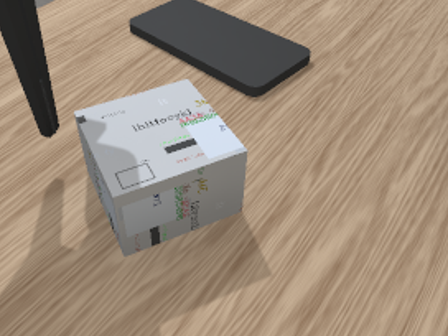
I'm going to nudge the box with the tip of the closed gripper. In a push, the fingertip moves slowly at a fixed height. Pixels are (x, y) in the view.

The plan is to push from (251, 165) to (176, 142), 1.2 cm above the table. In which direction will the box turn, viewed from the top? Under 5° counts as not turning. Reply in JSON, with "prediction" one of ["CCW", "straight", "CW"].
{"prediction": "CCW"}
